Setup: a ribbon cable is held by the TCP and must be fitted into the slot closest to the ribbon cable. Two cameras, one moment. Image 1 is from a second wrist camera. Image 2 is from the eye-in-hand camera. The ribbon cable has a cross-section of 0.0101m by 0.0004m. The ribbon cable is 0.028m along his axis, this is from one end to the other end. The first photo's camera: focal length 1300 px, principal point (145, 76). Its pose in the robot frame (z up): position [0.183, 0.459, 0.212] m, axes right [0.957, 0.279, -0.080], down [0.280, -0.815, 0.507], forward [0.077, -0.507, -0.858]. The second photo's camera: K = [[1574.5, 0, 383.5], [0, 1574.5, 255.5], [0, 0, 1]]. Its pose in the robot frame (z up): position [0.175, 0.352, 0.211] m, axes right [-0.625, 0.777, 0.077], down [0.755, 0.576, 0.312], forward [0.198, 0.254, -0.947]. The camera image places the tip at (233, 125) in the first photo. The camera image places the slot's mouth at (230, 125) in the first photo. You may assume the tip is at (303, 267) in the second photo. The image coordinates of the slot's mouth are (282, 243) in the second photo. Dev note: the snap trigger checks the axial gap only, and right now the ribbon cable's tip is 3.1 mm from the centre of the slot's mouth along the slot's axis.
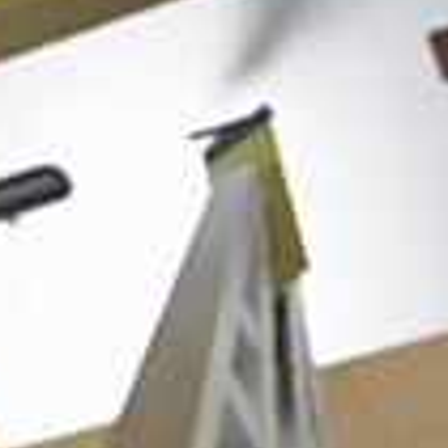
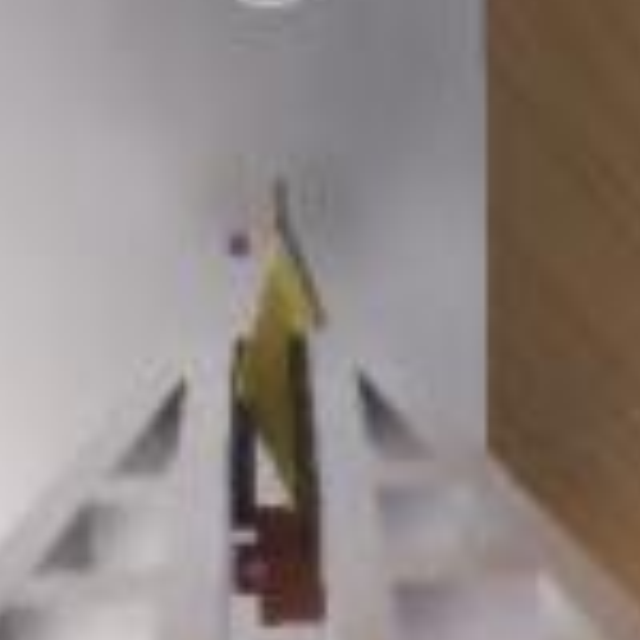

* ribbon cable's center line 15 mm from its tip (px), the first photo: (252, 209)
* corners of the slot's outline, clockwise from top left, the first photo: (185, 135), (271, 107), (275, 115), (189, 143)
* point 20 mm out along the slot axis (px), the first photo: (225, 227)
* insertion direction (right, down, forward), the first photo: [0.08, -0.51, 0.86]
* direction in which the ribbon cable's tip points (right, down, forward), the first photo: [-0.08, -0.56, 0.82]
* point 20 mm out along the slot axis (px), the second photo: (286, 326)
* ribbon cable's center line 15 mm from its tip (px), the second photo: (285, 353)
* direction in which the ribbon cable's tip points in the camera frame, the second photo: [0.04, -0.42, 0.90]
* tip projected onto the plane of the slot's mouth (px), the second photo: (302, 255)
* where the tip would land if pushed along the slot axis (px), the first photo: (233, 111)
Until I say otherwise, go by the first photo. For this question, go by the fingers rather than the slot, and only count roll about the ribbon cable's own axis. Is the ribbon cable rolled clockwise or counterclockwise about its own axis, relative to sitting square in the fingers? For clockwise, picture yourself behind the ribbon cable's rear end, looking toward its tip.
counterclockwise
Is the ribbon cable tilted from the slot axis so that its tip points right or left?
left
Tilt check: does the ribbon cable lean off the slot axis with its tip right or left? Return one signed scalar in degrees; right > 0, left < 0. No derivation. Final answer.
-9
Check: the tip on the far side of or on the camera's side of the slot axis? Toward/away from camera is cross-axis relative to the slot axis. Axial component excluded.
camera's side
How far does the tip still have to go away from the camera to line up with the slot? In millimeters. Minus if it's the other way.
2.0
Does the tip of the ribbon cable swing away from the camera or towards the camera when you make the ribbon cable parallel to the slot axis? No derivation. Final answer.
away
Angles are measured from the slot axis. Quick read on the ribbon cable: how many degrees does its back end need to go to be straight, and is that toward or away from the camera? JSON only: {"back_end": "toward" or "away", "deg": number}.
{"back_end": "toward", "deg": 4}
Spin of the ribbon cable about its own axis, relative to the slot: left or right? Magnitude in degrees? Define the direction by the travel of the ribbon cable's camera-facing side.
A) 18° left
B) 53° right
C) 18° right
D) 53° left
A
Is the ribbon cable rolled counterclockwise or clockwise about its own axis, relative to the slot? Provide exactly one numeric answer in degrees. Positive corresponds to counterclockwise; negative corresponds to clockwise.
18
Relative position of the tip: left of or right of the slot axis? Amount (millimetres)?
0.4 mm right
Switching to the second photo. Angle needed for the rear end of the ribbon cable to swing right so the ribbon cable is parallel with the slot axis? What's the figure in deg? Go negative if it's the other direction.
7
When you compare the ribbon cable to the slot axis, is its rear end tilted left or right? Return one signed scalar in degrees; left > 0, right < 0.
7
